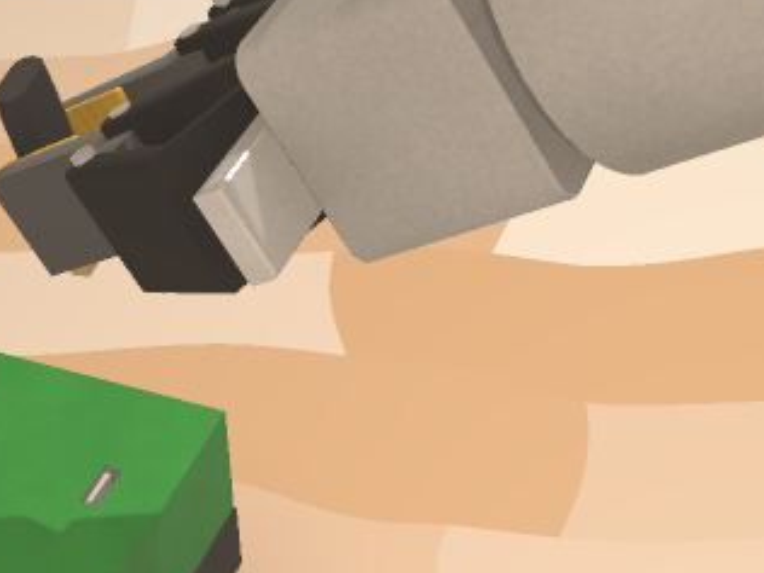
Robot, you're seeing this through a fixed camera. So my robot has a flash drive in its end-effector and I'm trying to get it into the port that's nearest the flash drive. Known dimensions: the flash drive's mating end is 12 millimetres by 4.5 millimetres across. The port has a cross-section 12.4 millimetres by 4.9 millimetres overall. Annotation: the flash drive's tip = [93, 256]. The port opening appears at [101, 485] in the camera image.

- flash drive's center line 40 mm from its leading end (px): [30, 109]
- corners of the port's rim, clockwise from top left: [104, 465], [123, 470], [98, 507], [79, 501]
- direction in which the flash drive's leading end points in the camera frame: [0.26, 0.73, 0.64]
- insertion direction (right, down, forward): [0.06, 0.79, 0.62]
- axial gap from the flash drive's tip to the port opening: 63.1 mm
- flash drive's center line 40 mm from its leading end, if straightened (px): [71, 97]
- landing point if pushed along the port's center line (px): [123, 473]
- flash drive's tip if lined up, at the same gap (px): [69, 269]
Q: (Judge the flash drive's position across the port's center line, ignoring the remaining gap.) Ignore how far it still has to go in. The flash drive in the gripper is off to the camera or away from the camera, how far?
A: Away from the camera, 3.1 mm.
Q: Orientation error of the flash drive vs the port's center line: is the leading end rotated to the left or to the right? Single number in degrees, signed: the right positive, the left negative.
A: +12
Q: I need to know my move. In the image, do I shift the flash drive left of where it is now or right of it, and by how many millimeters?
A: Left of it, 5.4 mm
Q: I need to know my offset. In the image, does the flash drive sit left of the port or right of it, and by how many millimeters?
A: Right of it, 5.4 mm
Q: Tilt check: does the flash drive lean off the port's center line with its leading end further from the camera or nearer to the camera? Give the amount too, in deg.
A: further, 1°
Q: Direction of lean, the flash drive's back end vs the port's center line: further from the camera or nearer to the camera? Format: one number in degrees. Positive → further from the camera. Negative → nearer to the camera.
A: -1
